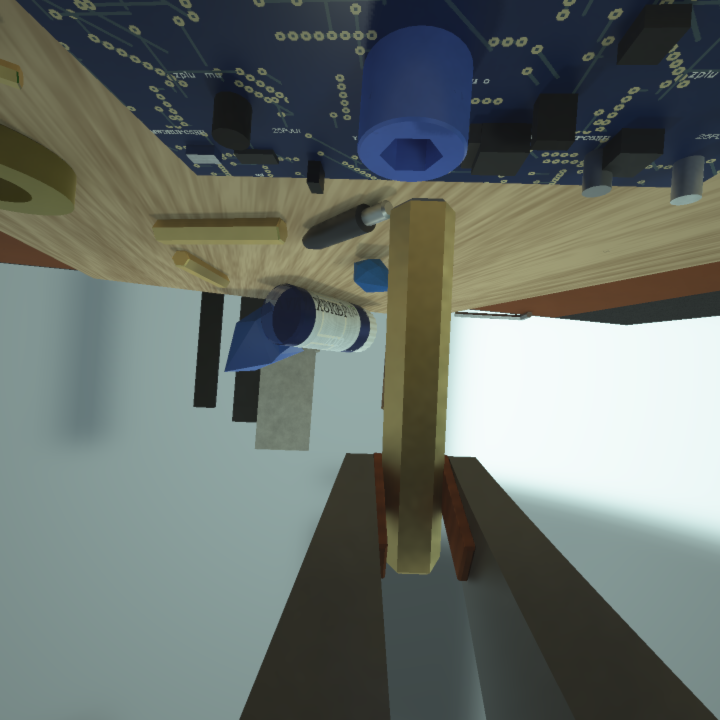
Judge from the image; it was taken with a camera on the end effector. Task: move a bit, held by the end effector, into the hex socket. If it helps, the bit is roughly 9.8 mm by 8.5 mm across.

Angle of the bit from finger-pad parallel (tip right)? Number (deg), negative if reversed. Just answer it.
0

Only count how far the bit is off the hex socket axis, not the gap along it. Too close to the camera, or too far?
Too close.

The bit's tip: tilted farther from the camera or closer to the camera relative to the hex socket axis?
Closer

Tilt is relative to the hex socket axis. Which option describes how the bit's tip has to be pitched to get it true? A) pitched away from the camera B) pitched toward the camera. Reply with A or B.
A

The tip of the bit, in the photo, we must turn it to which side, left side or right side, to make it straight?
right

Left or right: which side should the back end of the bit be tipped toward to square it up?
Left

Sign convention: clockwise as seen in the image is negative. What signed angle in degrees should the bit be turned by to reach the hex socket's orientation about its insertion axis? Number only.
5

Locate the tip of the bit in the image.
(423, 207)

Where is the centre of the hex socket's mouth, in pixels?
(411, 155)

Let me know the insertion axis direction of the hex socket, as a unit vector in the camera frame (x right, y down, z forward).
[0.07, -1.00, 0.01]

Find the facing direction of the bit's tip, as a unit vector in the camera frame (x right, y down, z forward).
[0.03, -1.00, -0.07]

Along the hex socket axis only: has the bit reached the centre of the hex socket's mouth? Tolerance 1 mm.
No

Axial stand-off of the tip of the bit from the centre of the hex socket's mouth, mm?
9.4 mm

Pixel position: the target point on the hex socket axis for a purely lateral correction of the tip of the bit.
(406, 214)
